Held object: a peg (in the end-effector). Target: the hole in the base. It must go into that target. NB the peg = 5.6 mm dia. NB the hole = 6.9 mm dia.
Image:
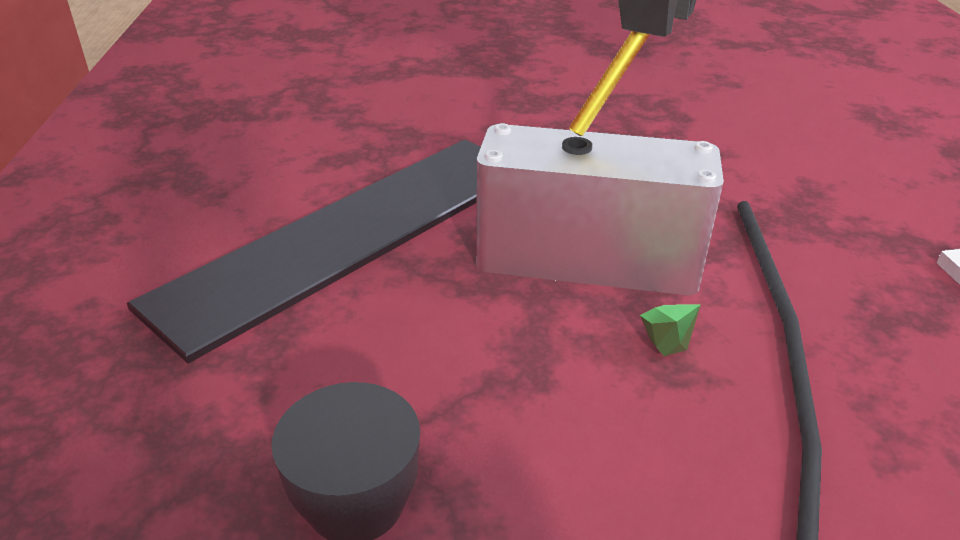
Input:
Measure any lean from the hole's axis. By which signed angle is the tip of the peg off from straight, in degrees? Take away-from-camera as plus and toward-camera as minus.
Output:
-21°
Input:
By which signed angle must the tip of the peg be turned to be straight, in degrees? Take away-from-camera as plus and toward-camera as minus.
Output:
+21°
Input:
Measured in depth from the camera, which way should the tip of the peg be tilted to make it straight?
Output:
Away from the camera
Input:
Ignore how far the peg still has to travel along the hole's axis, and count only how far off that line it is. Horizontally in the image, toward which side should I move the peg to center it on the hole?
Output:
The right.
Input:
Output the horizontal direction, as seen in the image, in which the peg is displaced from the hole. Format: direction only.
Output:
left
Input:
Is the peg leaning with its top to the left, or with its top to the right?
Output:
Top to the right
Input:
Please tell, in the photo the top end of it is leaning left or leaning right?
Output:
right
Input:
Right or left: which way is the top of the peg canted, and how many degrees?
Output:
Right, 28 degrees
